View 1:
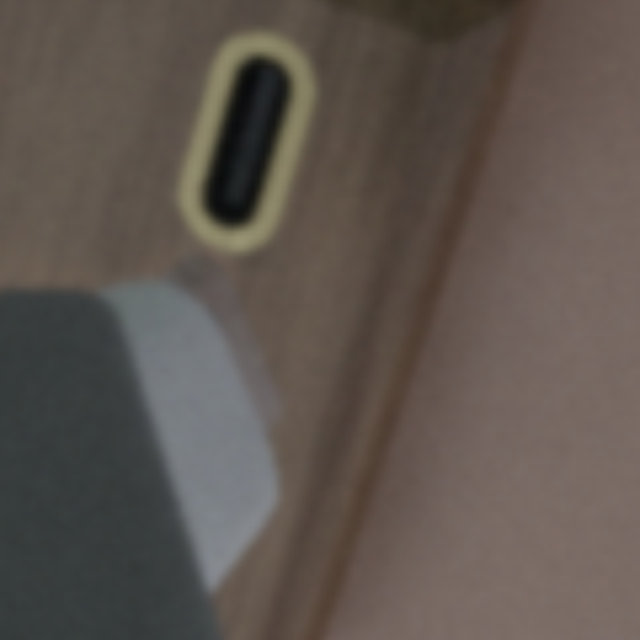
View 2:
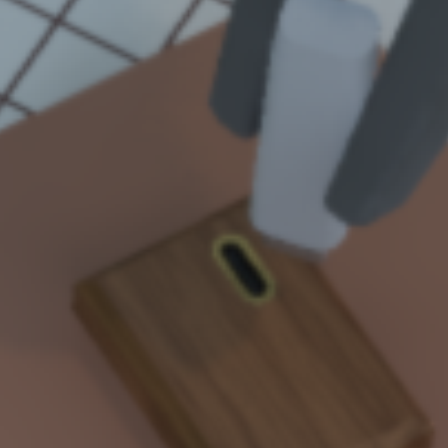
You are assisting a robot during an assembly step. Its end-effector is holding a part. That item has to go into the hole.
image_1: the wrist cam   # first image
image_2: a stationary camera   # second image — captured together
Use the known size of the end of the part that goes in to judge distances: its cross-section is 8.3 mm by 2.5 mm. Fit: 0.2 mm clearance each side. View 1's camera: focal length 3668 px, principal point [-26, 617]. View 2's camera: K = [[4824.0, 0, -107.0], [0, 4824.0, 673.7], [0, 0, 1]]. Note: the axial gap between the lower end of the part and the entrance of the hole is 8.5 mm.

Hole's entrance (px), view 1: [246, 143]
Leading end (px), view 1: [229, 339]
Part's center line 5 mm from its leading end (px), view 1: [186, 389]
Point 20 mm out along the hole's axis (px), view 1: [73, 329]
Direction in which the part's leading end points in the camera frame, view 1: [0.41, -0.47, 0.78]
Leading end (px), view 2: [294, 247]
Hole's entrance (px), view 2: [244, 269]
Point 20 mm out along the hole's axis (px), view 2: [256, 181]
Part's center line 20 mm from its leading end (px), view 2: [308, 160]
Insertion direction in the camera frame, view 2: [-0.01, 0.44, 0.90]
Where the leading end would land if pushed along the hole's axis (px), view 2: [288, 283]
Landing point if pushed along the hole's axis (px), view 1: [295, 261]

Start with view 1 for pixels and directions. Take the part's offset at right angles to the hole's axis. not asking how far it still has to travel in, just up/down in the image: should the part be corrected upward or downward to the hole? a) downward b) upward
b

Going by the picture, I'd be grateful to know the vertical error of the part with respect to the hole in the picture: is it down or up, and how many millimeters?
Down, 5.2 mm

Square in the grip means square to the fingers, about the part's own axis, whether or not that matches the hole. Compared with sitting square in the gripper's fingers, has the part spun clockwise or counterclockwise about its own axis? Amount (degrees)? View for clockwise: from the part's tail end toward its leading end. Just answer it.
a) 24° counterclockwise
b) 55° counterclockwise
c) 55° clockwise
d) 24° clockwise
a

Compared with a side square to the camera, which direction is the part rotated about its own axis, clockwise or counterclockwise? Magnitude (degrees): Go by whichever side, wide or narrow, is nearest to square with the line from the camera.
30° clockwise

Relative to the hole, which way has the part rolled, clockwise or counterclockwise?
Counterclockwise

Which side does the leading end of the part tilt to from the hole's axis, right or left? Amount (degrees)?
1° right

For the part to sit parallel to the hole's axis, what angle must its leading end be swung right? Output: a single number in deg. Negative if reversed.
-1

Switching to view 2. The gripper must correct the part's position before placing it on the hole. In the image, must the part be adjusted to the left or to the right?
To the left

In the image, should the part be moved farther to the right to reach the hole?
No
